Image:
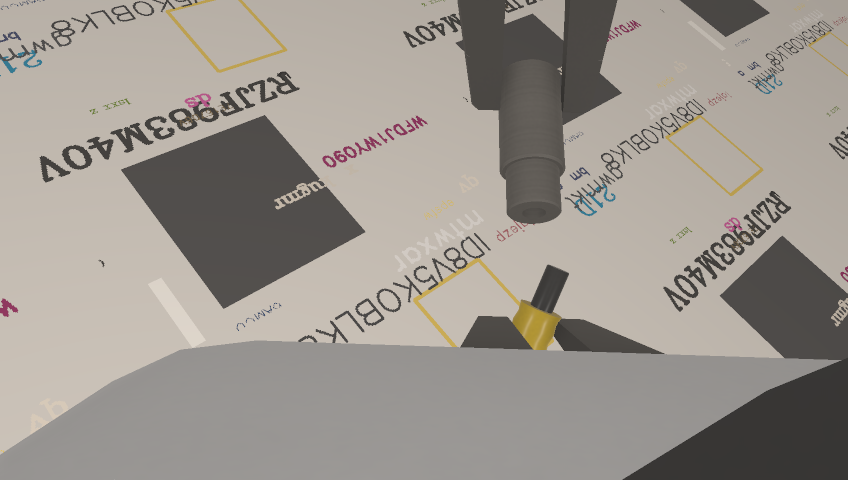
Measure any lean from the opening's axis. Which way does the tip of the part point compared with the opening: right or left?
Right
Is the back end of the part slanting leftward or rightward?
It slants leftward.
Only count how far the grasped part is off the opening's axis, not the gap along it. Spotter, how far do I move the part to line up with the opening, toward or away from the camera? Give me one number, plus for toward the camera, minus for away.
+2.4 mm
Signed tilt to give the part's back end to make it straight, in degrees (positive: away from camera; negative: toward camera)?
-25°
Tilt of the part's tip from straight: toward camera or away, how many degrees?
Toward, 25°
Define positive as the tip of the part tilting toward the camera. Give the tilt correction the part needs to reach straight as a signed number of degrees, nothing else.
-25
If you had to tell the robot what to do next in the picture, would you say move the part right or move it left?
I'd say move it left.
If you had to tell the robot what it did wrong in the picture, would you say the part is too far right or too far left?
I'd say it's too far right.
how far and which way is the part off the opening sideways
5.2 mm right
